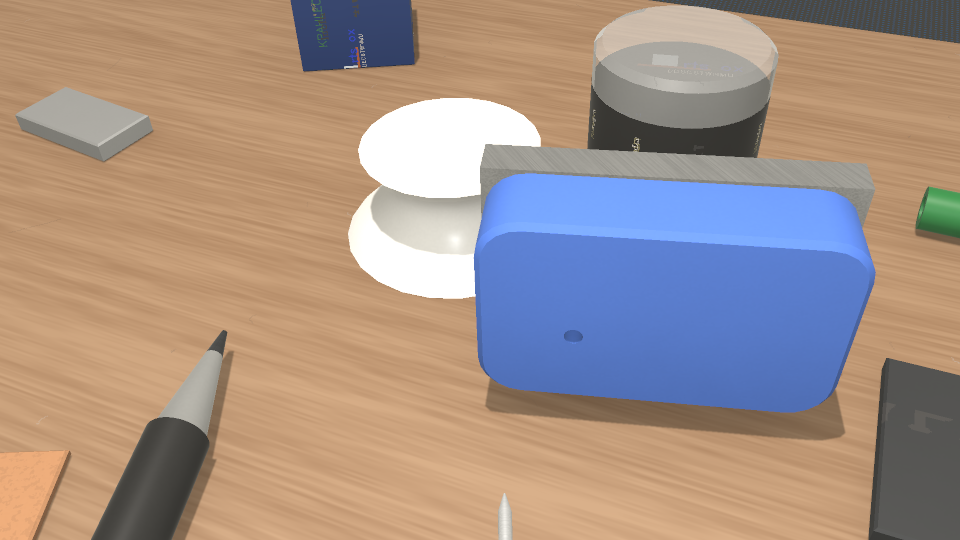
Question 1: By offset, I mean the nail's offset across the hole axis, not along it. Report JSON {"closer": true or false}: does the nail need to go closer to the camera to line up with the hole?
{"closer": false}
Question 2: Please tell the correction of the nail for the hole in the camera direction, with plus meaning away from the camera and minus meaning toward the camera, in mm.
+1.5 mm
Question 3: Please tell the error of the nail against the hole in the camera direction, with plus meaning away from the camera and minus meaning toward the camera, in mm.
-1.5 mm
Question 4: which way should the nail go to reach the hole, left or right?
right
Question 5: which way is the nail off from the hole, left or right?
left
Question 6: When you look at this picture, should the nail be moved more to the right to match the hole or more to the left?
right
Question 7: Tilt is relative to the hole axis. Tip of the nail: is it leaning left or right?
Left.
